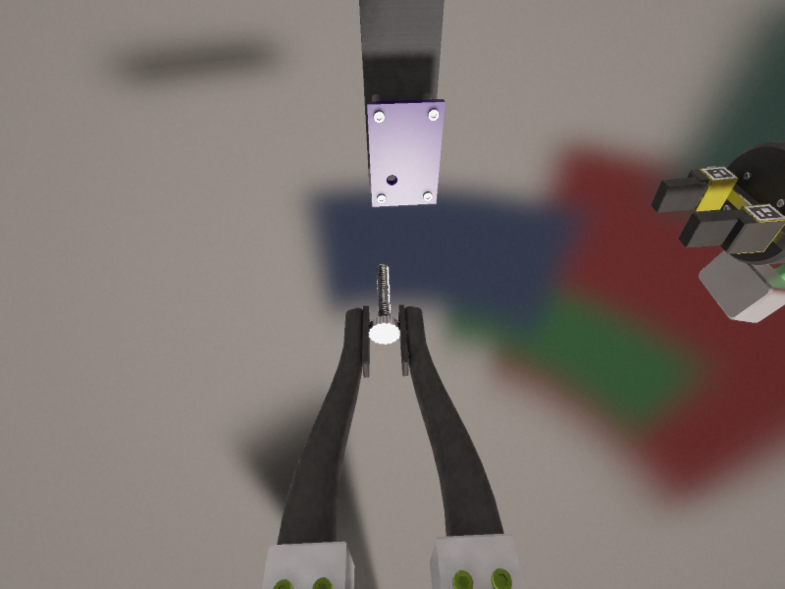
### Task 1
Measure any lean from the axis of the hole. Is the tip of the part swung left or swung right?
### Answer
It's swung right.
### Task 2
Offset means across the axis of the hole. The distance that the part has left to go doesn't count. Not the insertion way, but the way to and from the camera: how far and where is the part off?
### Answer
6 mm too far from the camera
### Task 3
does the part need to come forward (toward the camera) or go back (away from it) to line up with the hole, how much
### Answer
forward, 6 mm
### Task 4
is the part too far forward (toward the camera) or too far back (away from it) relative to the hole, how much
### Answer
too far back, 6 mm
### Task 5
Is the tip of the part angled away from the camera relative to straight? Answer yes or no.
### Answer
yes
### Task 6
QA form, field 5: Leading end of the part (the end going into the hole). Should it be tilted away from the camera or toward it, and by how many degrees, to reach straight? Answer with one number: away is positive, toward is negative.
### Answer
-2°
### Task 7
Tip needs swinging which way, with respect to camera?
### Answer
Toward the camera.
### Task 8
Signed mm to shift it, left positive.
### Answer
-10 mm
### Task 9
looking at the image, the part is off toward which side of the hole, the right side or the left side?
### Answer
the left side
